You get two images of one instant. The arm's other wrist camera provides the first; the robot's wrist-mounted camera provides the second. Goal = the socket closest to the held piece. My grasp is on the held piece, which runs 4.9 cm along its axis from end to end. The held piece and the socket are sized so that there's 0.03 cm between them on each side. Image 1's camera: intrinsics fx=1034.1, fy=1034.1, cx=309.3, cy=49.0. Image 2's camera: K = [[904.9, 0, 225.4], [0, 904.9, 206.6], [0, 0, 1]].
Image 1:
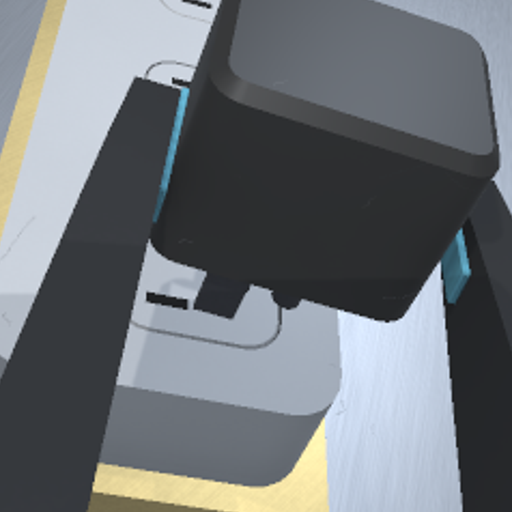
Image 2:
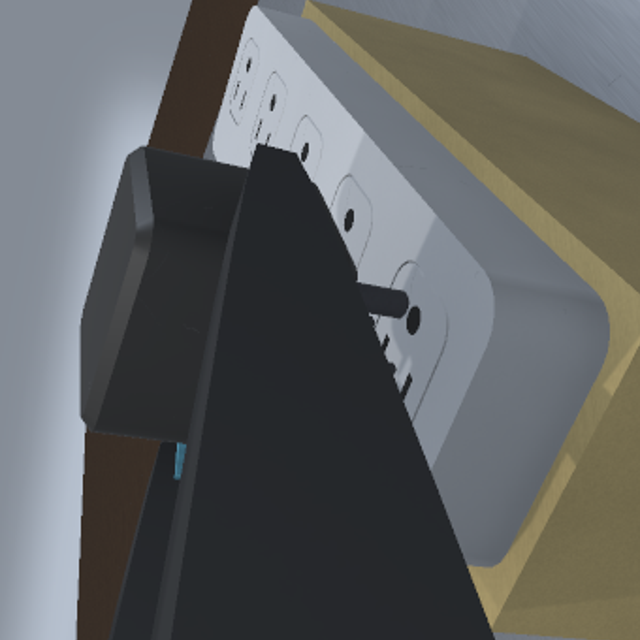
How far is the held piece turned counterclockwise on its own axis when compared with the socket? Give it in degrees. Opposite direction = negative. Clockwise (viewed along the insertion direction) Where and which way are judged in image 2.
-5.3
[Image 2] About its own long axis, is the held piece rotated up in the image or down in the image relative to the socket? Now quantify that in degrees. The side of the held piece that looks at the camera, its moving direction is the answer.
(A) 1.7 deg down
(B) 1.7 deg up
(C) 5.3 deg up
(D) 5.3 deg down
D
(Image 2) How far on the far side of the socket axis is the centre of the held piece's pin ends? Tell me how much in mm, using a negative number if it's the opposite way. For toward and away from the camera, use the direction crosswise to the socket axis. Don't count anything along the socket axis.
-9
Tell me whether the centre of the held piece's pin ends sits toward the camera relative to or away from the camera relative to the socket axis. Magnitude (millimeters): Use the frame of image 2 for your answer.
9 mm toward
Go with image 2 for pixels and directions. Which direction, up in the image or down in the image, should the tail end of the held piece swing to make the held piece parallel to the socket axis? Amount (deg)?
0.3 deg down
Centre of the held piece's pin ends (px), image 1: (249, 288)
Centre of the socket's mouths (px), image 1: (200, 276)
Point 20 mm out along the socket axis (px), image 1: (235, 193)
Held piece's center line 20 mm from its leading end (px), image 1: (291, 204)
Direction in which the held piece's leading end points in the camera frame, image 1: [-0.34, 0.75, 0.57]
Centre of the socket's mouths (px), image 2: (402, 347)
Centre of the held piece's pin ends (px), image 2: (390, 332)
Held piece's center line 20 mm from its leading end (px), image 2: (280, 313)
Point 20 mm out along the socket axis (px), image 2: (299, 330)
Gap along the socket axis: 7 mm
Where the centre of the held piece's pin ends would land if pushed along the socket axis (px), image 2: (427, 339)
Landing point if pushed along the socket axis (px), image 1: (236, 316)
